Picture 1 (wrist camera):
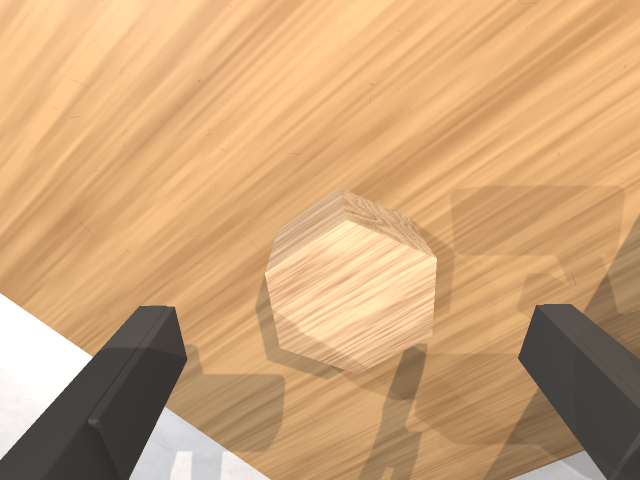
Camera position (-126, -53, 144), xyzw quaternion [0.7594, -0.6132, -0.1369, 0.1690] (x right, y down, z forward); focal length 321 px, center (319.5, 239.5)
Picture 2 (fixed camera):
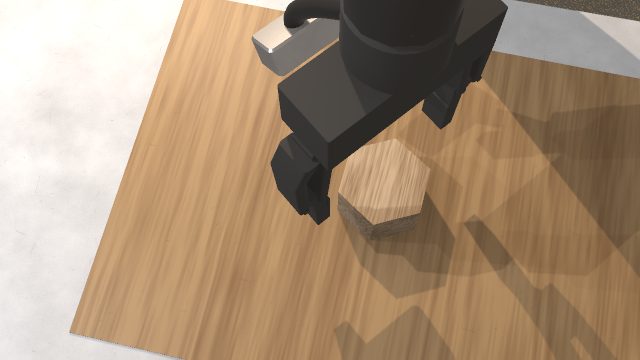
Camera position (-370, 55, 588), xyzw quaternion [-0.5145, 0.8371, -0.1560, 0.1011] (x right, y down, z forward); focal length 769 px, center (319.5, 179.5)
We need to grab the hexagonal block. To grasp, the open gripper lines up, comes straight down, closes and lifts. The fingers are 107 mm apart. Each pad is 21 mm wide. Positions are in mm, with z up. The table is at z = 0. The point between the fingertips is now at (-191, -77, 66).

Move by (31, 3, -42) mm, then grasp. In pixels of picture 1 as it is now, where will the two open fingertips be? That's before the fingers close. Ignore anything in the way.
(219, 198) and (493, 196)

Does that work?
No.
